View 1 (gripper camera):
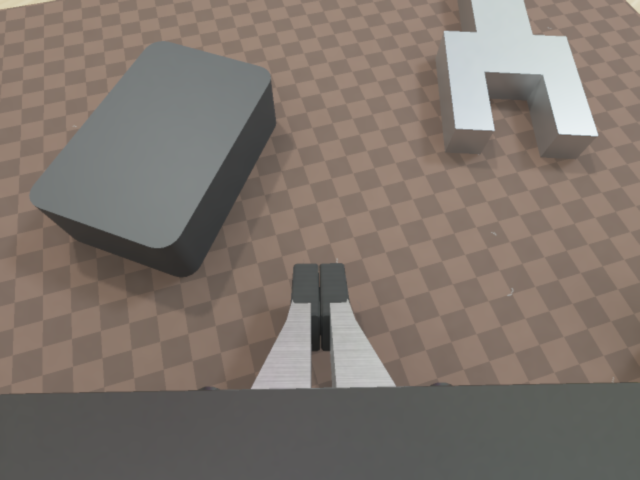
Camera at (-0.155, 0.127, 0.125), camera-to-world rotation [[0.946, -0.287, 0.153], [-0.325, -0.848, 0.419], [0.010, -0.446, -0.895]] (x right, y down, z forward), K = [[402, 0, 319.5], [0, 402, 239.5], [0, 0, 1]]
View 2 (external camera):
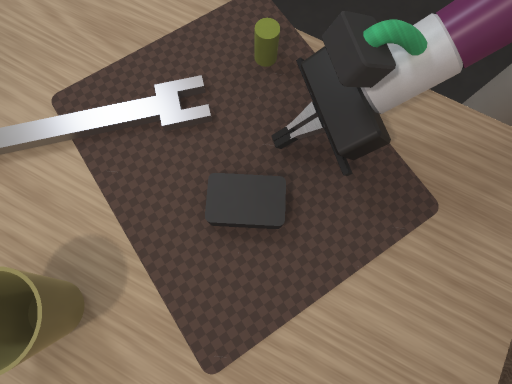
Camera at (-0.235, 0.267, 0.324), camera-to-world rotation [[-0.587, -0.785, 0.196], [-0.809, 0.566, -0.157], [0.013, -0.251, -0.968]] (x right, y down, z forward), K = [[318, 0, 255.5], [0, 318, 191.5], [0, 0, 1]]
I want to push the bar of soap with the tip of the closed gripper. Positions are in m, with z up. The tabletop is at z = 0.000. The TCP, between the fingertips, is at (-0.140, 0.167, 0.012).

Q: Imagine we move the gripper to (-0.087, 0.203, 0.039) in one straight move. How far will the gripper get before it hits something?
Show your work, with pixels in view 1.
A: Path of the gripper's tip: (318, 280) to (451, 86)
Height above the table: 0.012 m to 0.039 m
Nothing is in the way.
Answer: All the way
